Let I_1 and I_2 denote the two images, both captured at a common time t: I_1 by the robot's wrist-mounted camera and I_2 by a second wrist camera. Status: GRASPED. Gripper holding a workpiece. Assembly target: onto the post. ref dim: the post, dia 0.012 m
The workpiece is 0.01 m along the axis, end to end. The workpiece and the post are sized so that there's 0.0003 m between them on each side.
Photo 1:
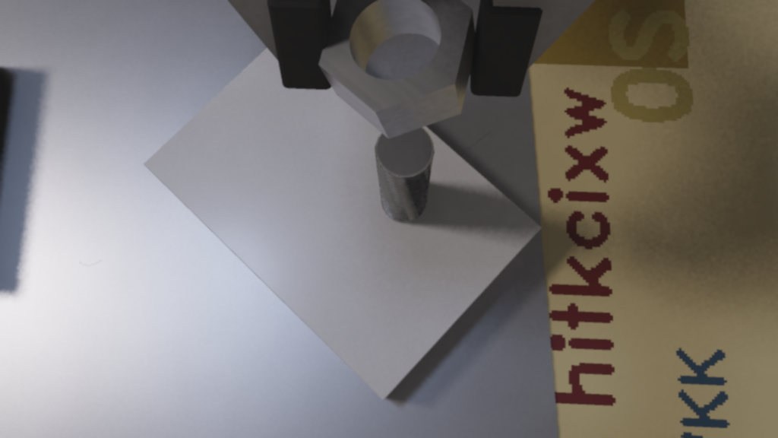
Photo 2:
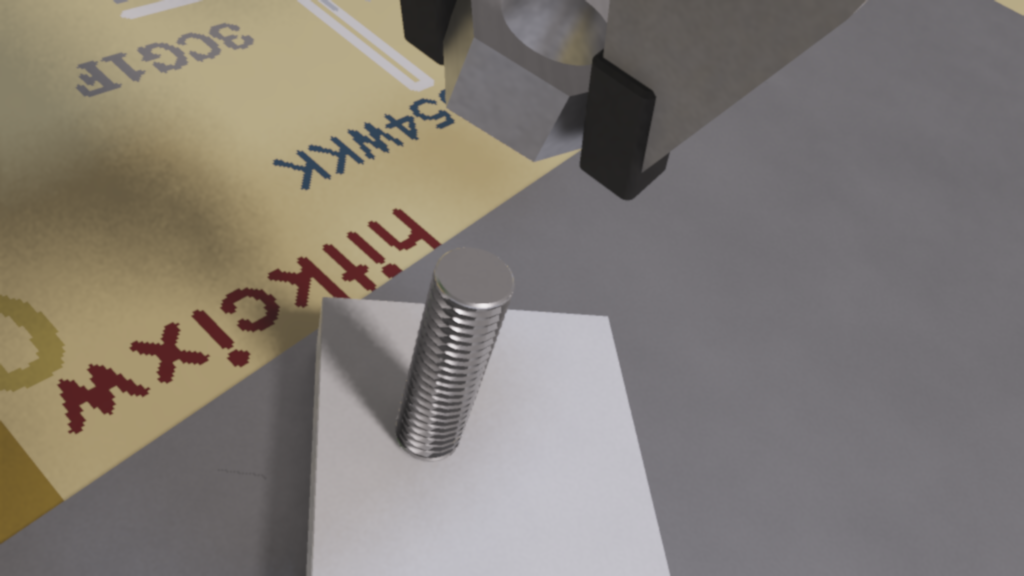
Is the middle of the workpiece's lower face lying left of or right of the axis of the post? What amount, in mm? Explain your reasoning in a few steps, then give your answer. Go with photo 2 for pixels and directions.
Bottom at [524, 91], post at [475, 275]
Gap along the axis ≈ 32.0 mm
Pushed straight on, it lands at [469, 278]
Its miss has a component of 4.7 px left
Scale that way ≈ 7.09 px/mm
Offset = 4.7 / 7.09 = 0.7 mm
Answer: 0.7 mm left
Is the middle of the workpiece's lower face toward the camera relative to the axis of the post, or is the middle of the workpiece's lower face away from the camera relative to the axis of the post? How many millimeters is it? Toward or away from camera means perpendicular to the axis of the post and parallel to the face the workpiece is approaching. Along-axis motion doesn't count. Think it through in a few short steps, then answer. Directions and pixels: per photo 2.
Photo 2: bottom at [524, 91], post at [475, 275]
Photo 1: bottom at [406, 71], post at [404, 148]
Let g be the gap along the axis, d the offset away from photo 2's camera, and s the offset to the right in photo 2
s ≈ -0.7 mm
In photo 2 it looks 21.8 mm out along the axis: 0.7 g + 0.71 d = 21.8
In photo 1 it looks 11.6 mm out along the axis: 0.33 g - 0.81 d - 0.49 s = 11.6
Solving: g = 32.0 mm, d = -0.9 mm
Answer: 0.9 mm toward
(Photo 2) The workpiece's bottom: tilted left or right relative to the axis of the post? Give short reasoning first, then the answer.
Bottom at [524, 91]
10 mm back along its center line: [557, 24]
If it were straight, that would be at [547, 14]
The difference has a component of 12.2 px right
At about 9.41 px/mm, that's 12.2 / 9.41 = 1.3 mm
Its back end leans asin(1.3 / 10) = 7° that way, so its bottom points left
Answer: left
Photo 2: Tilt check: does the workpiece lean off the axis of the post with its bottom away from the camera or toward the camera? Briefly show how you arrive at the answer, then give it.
If it were straight, the workpiece would be seen about 57° from end-on
It's seen about 51° from end-on
Its back end leans 57 - 51 = 6° toward the camera, so its bottom points away from the camera
Answer: away
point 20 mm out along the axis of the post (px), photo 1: [405, 109]
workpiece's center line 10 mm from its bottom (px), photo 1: [394, 37]
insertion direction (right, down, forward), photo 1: [0.02, 0.22, 0.97]
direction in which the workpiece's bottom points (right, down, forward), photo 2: [-0.34, 0.55, 0.77]
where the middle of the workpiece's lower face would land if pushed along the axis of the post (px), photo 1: [404, 142]
